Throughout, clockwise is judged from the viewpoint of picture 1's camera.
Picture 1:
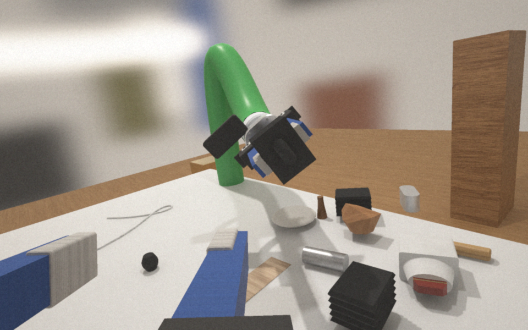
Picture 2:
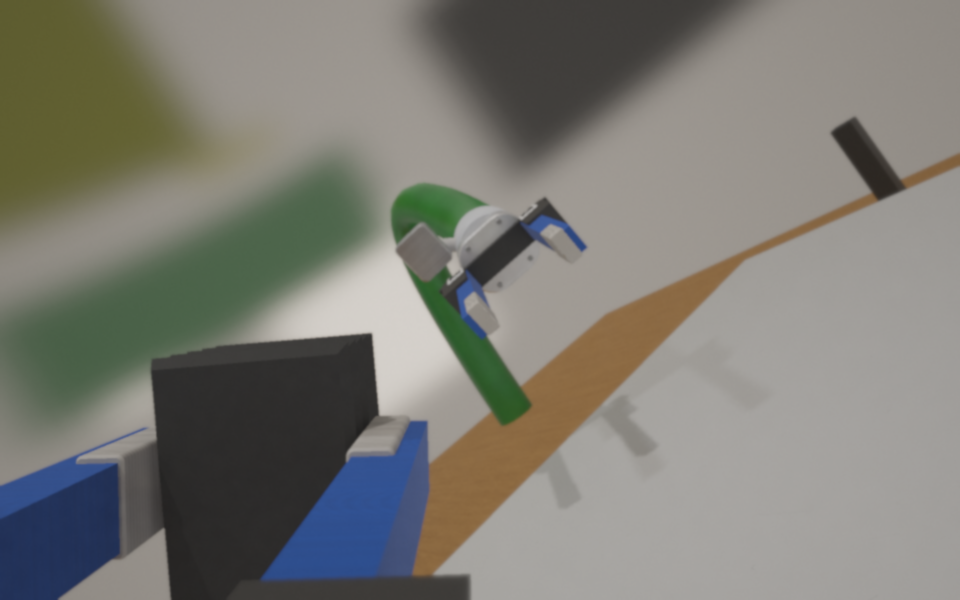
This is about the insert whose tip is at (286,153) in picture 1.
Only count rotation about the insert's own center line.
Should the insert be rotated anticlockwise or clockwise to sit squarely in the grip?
anticlockwise
